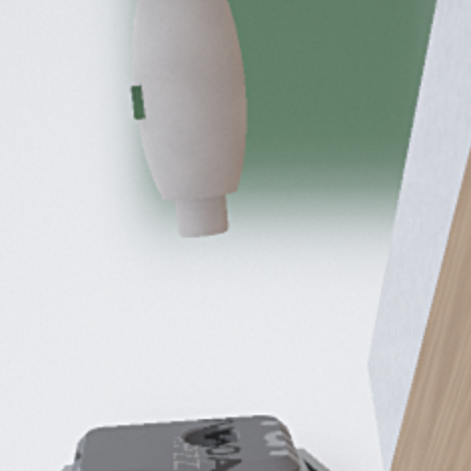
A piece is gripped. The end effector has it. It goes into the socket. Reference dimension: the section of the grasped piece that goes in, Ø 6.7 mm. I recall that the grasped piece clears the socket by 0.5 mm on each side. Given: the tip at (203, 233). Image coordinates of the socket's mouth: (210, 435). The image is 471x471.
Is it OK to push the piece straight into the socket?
No. Tilt the piece's rear end 2° to the right, pivoting on its tip. Shift the piece 0.07 cm to the left and 0.13 cm toward the viewer. Then push it straight in.
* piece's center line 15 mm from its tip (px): (191, 114)
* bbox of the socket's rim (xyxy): [183, 425, 237, 445]
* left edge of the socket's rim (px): (183, 437)
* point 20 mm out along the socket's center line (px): (202, 298)
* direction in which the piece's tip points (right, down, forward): [0.11, 0.93, 0.36]
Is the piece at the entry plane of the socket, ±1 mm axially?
no
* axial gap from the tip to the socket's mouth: 2.85 cm
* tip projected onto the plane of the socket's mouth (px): (215, 431)
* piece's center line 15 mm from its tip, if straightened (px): (196, 114)
